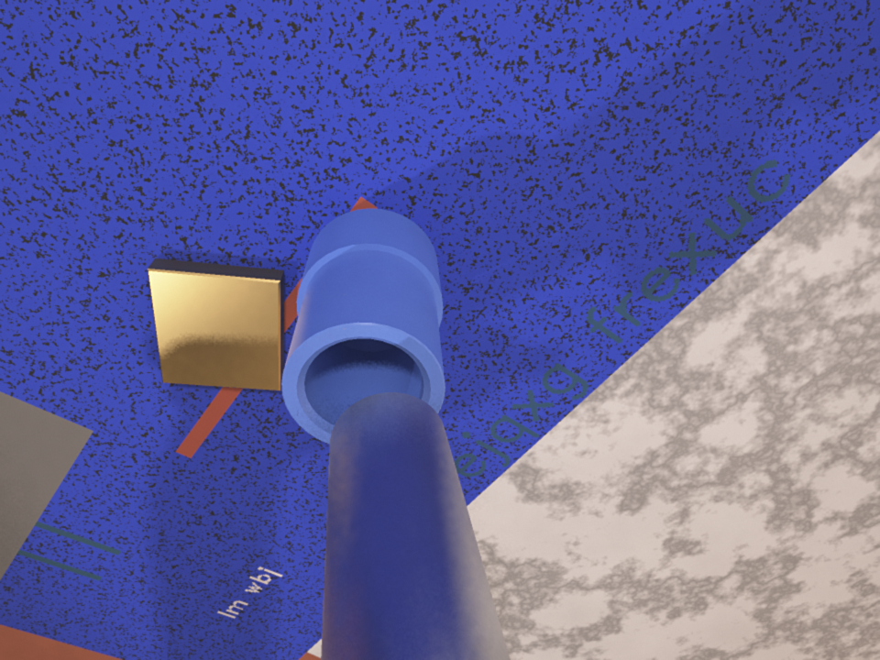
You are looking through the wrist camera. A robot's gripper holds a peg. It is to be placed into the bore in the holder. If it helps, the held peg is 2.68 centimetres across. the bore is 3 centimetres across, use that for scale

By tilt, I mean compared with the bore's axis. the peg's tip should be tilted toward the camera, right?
yes
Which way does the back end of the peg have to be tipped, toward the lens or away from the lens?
Away from the lens
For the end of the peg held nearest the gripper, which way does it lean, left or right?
right
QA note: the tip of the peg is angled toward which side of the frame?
Left
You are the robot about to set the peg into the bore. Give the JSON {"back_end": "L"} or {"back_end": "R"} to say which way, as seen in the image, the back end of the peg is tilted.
{"back_end": "R"}
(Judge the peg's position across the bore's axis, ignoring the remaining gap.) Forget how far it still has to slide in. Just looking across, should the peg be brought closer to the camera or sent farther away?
closer
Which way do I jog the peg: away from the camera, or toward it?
toward
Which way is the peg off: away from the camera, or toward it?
away
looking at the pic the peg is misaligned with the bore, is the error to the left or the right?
to the right
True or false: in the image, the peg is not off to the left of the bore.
True
